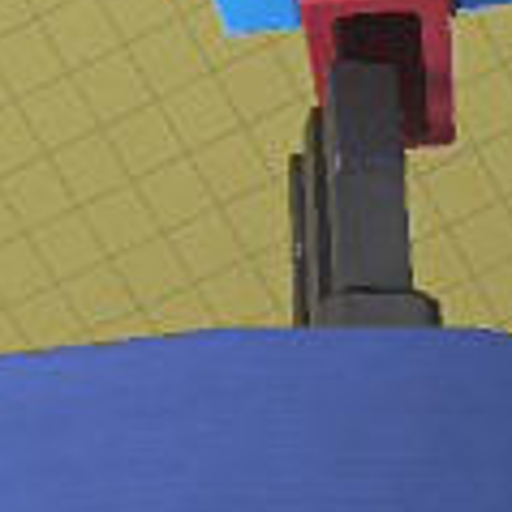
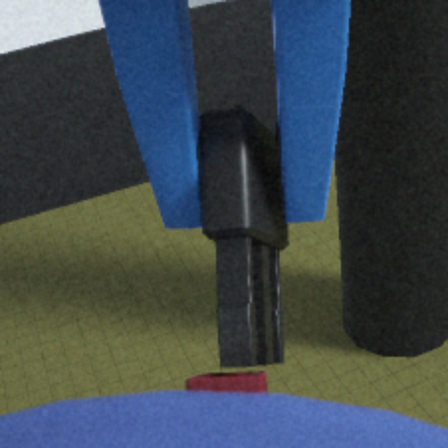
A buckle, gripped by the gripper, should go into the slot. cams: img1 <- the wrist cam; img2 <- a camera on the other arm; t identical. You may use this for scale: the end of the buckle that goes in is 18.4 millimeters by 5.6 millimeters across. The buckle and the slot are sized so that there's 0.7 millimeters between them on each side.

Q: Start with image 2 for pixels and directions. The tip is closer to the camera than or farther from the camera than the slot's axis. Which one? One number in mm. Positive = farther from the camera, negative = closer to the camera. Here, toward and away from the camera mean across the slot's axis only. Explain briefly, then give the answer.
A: Image 2: tip at (254,365), slot at (229,374)
Image 1: tip at (339,116), slot at (383,80)
Let g be the gap along the axis, d the offset away from image 2's camera, and s the offset to the right in image 2
s ≈ 4.0 mm
In image 2 it looks 1.3 mm out along the axis: 1.0 g + 0.03 d = 1.3
In image 1 it looks 2.7 mm out along the axis: 0.85 g + 0.53 d + 0.04 s = 2.7
Solving: g = 1.2 mm, d = 2.8 mm
So: 2.8

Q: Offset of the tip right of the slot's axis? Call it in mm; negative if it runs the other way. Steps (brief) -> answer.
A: Tip at (254,365), slot at (229,374)
Gap along the axis ≈ 1.2 mm
Pushed straight in, it lands at (254,372)
Its miss has a component of 24.7 px right
Scale that way ≈ 6.2 px/mm
Offset = 24.7 / 6.2 = 4.0 mm
So: 4.0

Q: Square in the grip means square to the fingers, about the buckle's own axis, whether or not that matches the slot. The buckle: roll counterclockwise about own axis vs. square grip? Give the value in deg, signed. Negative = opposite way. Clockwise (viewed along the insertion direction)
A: -17

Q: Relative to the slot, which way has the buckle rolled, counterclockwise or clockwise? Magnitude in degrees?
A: clockwise, 17°

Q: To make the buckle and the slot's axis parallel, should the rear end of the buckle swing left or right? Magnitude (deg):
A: 0°

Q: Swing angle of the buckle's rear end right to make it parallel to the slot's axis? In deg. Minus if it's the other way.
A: 0

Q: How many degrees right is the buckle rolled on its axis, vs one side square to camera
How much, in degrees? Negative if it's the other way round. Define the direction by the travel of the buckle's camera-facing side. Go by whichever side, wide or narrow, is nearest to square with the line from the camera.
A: -19
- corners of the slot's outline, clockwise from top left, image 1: (328,15), (420,7), (430,136), (350,143)
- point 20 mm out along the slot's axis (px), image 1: (399,306)
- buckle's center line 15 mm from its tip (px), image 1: (348,281)
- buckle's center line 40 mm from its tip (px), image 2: (243,131)
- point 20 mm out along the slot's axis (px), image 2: (225,250)
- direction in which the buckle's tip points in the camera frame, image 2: [0.04, 0.98, -0.22]
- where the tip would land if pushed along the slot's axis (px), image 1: (339,104)
